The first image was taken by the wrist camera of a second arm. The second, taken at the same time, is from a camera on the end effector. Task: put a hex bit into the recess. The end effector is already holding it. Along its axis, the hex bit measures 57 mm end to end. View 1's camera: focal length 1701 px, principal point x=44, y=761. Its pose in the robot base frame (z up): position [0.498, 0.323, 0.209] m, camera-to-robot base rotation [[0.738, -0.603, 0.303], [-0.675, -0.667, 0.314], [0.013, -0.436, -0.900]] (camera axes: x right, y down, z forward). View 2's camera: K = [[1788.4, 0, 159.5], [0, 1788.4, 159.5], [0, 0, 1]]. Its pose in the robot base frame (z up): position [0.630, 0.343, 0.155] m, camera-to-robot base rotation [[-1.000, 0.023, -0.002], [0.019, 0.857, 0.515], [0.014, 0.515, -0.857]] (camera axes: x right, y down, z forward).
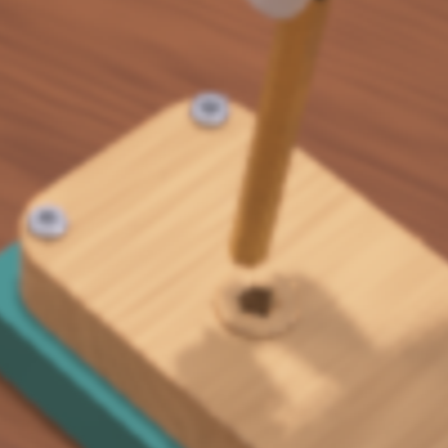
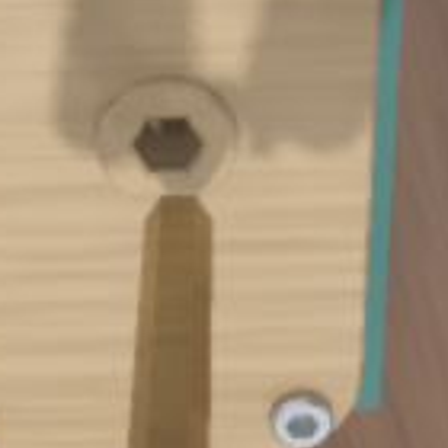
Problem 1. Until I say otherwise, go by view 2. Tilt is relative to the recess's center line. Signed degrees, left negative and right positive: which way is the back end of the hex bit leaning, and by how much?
-3°

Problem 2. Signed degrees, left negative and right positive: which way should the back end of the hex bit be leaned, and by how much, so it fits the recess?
+3°

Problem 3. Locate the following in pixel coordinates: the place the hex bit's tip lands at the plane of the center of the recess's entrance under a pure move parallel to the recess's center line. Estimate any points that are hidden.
x=177, y=174

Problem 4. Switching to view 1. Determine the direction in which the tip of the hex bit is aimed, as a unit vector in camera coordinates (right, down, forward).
[-0.06, 0.45, 0.89]

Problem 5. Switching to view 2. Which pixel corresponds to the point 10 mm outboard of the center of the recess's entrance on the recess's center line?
x=169, y=212

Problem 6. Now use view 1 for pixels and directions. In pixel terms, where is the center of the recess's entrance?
x=258, y=299

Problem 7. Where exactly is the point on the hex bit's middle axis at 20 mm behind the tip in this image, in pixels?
x=273, y=141

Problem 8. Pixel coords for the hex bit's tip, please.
x=246, y=256

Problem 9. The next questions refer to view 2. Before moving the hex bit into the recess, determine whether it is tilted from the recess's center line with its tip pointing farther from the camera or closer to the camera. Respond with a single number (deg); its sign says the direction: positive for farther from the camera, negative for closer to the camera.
1

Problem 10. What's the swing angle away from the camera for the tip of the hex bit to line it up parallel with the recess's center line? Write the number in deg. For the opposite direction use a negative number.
-1

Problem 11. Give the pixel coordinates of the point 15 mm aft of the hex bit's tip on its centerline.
x=174, y=325

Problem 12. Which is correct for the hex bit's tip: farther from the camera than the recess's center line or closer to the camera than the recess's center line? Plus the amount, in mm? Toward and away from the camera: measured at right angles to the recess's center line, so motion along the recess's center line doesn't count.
2.6 mm farther

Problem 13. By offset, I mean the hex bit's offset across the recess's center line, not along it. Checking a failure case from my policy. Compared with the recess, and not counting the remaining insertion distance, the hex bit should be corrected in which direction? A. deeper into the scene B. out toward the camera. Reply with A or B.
B

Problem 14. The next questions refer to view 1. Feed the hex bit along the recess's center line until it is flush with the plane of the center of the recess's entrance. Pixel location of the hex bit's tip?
x=240, y=291

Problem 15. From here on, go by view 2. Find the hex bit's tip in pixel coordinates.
x=179, y=217

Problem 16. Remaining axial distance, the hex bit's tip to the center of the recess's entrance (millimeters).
6.8 mm

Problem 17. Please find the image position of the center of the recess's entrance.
x=167, y=147

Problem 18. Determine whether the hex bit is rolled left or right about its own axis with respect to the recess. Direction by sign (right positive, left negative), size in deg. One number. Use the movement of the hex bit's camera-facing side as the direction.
0
